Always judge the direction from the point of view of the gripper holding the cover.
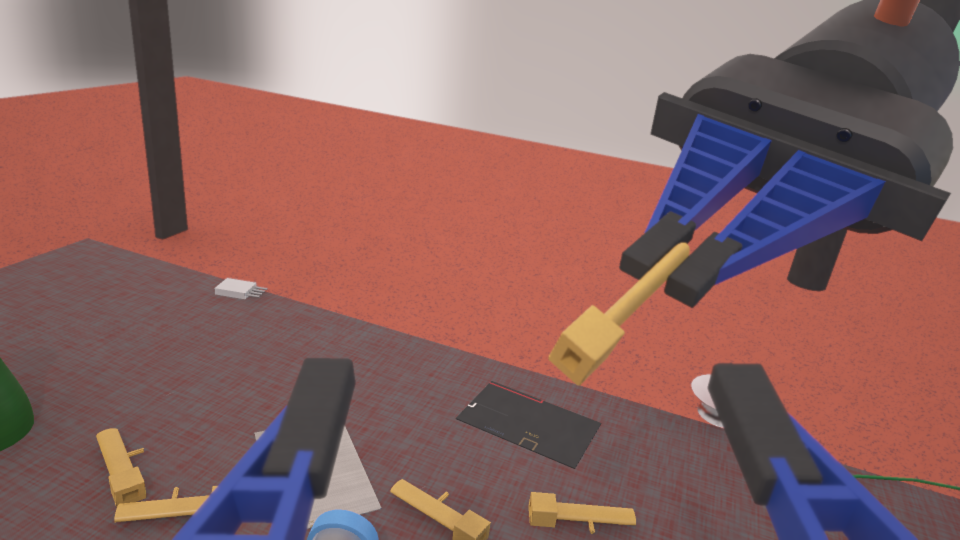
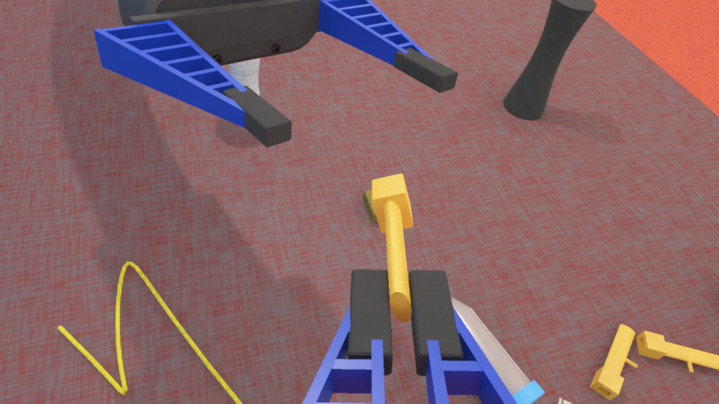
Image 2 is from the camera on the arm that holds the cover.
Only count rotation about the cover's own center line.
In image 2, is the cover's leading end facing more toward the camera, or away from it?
Away

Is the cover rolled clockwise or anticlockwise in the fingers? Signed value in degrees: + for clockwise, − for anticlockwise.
-15
